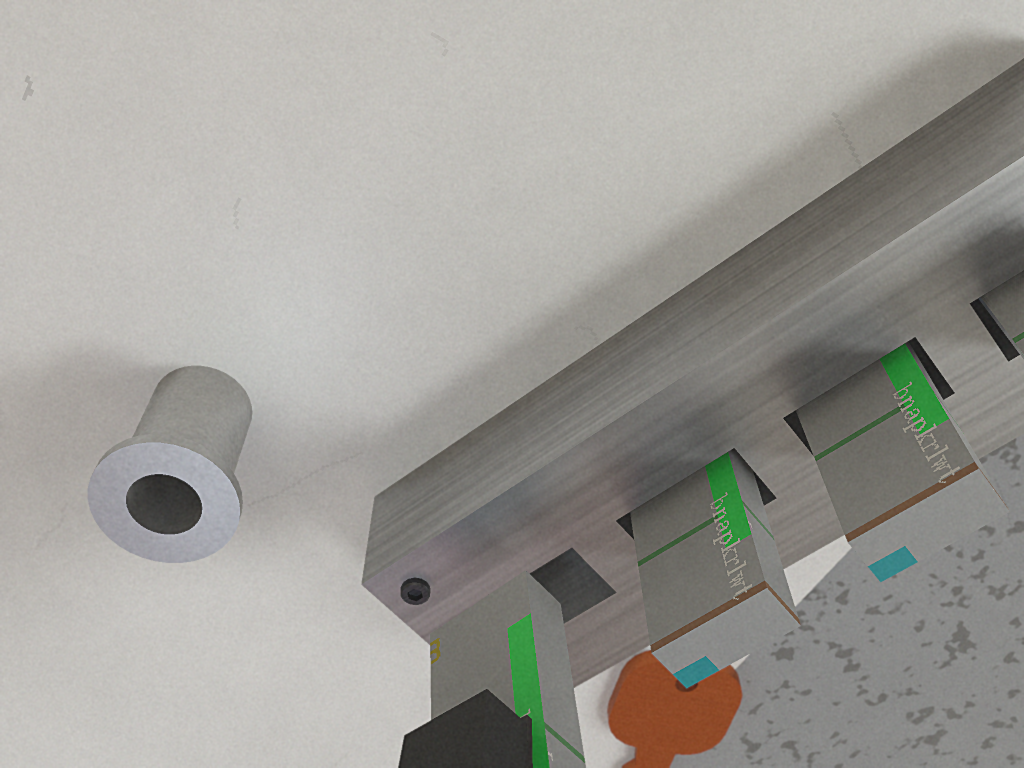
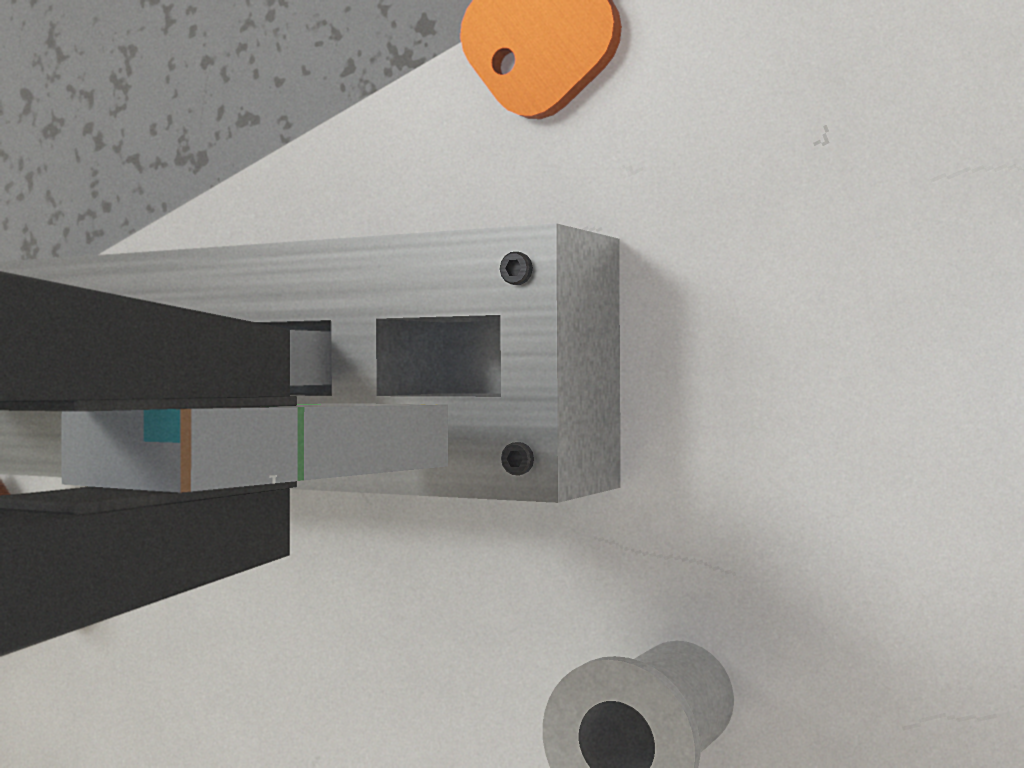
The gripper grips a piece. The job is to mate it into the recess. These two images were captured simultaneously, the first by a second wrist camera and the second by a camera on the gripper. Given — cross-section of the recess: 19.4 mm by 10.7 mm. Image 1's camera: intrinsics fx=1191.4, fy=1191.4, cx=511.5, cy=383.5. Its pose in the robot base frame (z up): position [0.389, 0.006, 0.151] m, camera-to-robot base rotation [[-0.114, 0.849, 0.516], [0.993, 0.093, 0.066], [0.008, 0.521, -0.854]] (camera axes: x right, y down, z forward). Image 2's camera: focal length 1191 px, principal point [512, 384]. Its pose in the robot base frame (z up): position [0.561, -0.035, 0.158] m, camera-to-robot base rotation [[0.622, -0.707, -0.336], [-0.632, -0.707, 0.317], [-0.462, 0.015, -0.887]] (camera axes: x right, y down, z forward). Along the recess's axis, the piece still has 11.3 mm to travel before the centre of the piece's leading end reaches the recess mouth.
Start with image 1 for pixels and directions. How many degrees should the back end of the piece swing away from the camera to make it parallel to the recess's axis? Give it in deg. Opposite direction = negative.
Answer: 1

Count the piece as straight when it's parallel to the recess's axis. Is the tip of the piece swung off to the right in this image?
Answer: No.

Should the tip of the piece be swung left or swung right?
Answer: It should be swung right.

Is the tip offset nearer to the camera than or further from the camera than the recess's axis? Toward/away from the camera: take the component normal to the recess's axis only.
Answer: nearer

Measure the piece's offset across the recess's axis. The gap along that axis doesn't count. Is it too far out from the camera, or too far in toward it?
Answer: Too far in toward the camera, 7 mm.
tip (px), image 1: [495, 618]
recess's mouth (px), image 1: [540, 602]
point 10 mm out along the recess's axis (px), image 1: [542, 652]
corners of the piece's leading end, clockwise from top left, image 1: [429, 633], [525, 570], [560, 603], [465, 665]
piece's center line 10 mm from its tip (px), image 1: [499, 672]
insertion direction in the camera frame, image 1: [-0.01, -0.52, 0.85]
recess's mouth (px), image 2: [436, 356]
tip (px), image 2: [394, 434]
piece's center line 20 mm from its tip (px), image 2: [286, 439]
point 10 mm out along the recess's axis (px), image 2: [395, 356]
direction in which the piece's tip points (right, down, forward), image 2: [0.51, 0.00, 0.86]
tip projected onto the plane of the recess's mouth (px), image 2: [440, 429]
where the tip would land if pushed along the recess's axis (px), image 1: [495, 563]

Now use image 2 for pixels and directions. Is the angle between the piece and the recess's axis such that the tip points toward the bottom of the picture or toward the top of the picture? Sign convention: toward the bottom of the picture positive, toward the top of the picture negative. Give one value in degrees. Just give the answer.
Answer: 1

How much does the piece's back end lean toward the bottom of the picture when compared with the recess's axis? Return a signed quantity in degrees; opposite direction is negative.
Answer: -1

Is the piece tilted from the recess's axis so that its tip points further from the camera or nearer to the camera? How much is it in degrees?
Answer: 3° nearer

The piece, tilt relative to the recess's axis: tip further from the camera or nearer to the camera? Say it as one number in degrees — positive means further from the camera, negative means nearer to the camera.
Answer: -3
